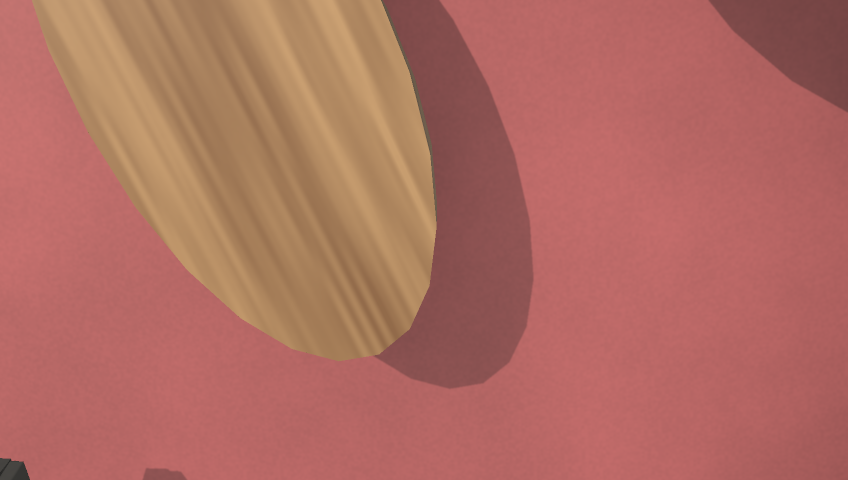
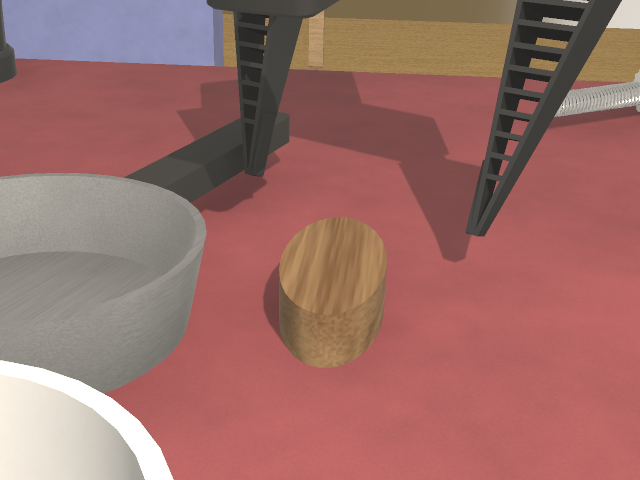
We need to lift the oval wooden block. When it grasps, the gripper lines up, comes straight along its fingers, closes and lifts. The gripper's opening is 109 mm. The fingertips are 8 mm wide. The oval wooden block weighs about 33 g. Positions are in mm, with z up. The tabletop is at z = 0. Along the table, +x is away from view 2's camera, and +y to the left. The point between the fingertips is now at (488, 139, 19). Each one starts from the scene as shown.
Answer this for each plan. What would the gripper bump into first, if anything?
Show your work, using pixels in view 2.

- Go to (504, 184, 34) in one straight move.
Path of the gripper's tip: (356, 202) to (255, 156)
Height above the table: 19 mm to 34 mm
After 6 mm, a finger hits the pan at (232, 148).
Answer: The pan

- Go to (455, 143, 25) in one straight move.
Path of the gripper's tip: (356, 202) to (347, 220)
Height above the table: 19 mm to 25 mm
Nothing is in the way.
Answer: Nothing

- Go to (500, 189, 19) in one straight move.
Path of the gripper's tip: (356, 202) to (244, 190)
Height above the table: 19 mm to 19 mm
After 6 mm, a finger hits the pan at (232, 148).
Answer: The pan
